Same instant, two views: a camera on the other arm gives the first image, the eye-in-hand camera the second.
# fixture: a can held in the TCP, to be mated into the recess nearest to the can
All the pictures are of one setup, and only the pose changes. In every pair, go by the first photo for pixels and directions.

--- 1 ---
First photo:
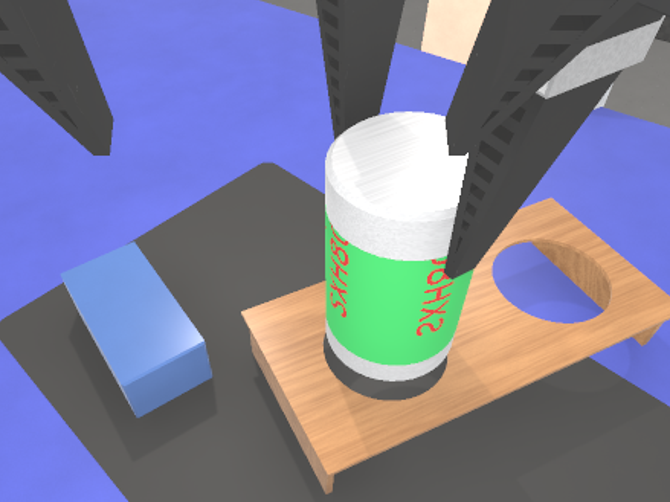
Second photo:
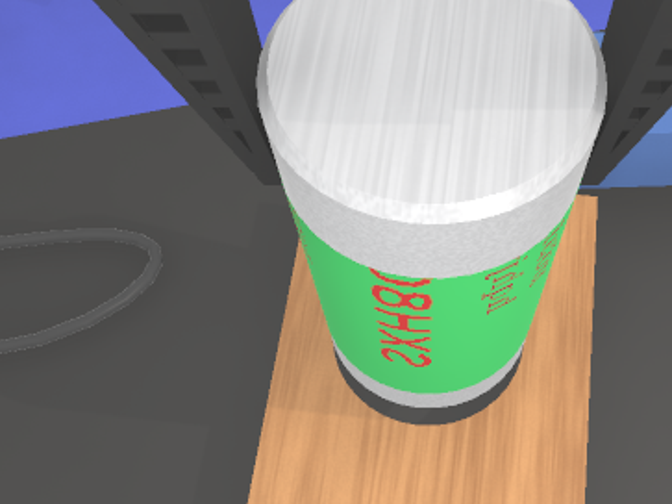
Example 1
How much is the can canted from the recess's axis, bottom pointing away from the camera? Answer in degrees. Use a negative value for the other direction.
1
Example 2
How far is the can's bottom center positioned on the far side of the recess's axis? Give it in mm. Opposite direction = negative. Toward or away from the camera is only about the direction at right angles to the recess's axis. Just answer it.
0.2
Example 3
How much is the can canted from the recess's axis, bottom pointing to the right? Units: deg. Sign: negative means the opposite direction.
2

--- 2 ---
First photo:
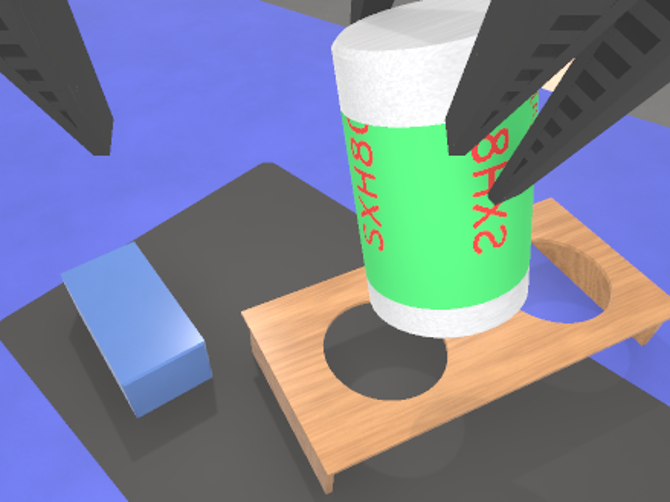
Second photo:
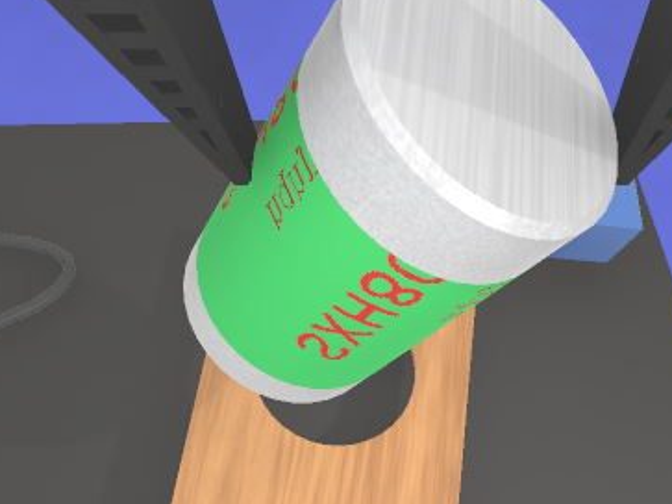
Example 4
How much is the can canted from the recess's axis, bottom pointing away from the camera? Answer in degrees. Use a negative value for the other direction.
-9
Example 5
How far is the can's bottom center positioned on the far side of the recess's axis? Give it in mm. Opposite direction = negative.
-10.2
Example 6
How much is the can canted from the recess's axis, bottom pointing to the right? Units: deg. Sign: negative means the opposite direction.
14

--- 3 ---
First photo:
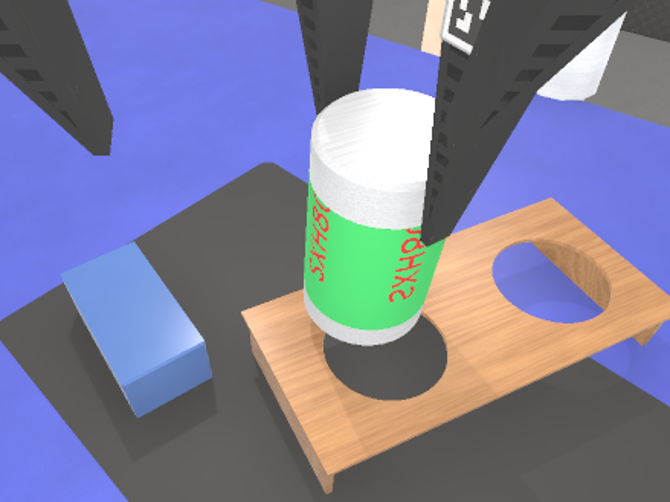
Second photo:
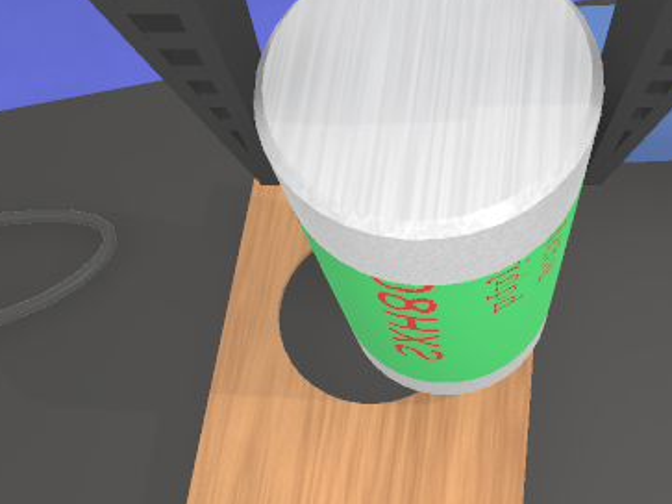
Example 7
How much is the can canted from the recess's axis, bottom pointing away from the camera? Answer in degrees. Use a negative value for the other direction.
3
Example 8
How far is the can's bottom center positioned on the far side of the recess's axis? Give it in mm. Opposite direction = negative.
17.0
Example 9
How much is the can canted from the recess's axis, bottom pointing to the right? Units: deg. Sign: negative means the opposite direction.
-2
